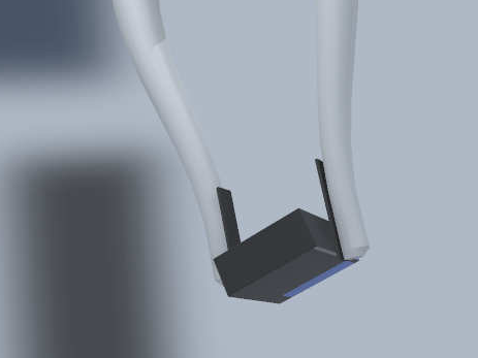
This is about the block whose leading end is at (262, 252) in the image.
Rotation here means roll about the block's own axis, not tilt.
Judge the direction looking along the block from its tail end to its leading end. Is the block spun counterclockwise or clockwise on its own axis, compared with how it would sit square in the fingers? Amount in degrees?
15.1 deg clockwise
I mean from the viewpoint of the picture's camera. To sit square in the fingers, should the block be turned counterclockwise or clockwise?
Clockwise
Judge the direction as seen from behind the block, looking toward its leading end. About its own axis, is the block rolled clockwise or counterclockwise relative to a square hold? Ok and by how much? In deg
15.1 deg clockwise
